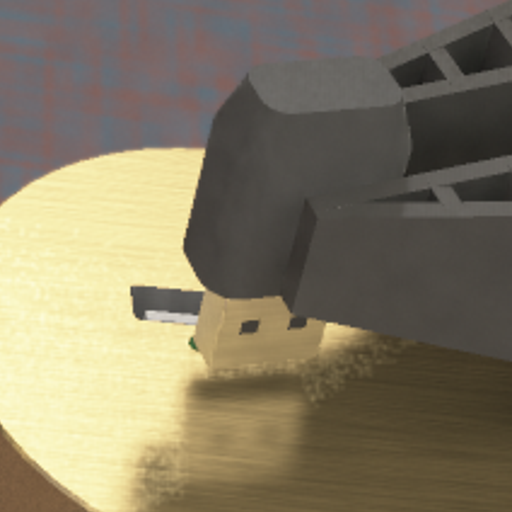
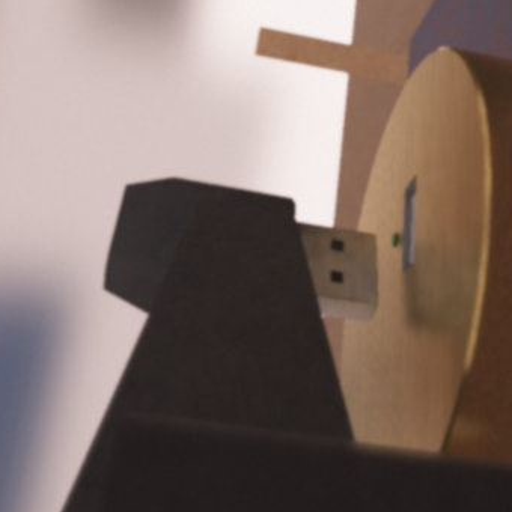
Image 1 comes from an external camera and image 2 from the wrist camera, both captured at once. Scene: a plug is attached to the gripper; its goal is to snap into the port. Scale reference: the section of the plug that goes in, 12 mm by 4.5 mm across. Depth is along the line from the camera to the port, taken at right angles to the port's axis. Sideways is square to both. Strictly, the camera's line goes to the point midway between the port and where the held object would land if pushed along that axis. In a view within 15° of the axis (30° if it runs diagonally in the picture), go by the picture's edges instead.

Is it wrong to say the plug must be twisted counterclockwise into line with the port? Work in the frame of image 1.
Yes
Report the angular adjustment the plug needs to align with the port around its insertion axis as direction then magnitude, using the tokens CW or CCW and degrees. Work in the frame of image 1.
CW 15
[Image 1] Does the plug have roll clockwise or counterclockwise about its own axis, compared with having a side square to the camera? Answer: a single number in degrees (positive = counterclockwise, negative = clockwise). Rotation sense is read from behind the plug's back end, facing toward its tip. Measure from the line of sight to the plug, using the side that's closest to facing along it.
33
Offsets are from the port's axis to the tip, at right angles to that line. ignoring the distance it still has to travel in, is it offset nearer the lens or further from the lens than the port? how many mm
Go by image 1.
nearer the lens, 6 mm
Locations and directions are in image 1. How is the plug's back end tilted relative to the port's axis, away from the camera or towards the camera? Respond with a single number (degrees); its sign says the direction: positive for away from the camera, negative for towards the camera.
0
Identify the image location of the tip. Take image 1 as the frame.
(254, 349)
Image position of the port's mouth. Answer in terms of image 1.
(192, 307)
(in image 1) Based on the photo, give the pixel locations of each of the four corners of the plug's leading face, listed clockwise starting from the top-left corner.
(191, 339), (299, 328), (317, 359), (208, 370)
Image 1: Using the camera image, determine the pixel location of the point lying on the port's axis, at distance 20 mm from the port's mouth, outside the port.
(227, 164)
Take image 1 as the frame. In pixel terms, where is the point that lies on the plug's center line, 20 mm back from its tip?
(293, 202)
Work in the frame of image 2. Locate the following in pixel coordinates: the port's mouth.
(409, 224)
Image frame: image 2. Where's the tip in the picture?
(373, 277)
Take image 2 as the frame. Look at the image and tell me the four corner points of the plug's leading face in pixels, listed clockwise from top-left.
(376, 233), (379, 304), (370, 323), (368, 252)
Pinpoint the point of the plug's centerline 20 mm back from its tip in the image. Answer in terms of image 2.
(229, 253)
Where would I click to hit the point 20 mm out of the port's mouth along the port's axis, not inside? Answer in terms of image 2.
(260, 198)
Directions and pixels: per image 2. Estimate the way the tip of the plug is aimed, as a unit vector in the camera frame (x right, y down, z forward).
[0.97, 0.18, 0.14]
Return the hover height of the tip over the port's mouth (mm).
2
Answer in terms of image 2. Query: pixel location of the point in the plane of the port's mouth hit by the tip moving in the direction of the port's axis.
(390, 280)
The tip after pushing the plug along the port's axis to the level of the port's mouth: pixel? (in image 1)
(249, 366)
